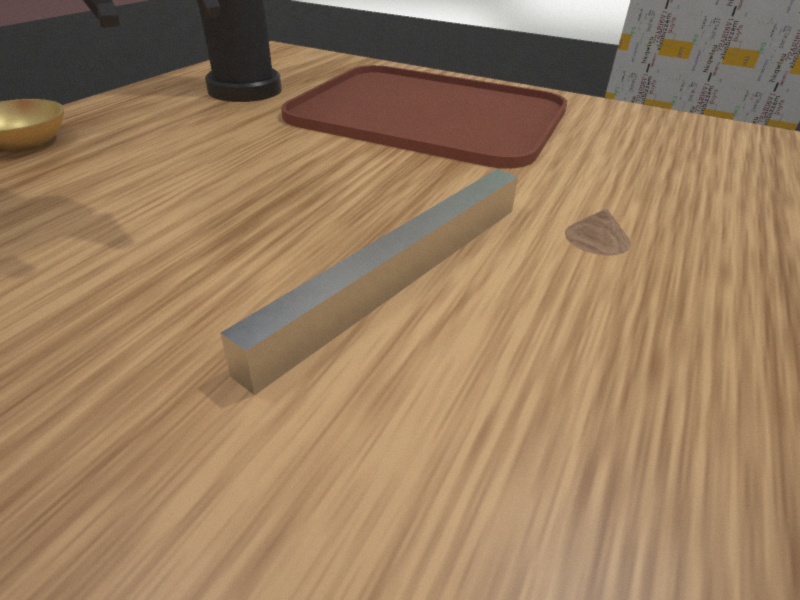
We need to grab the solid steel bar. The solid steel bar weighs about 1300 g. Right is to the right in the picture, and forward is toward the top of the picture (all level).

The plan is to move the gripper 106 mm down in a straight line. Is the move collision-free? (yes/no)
yes
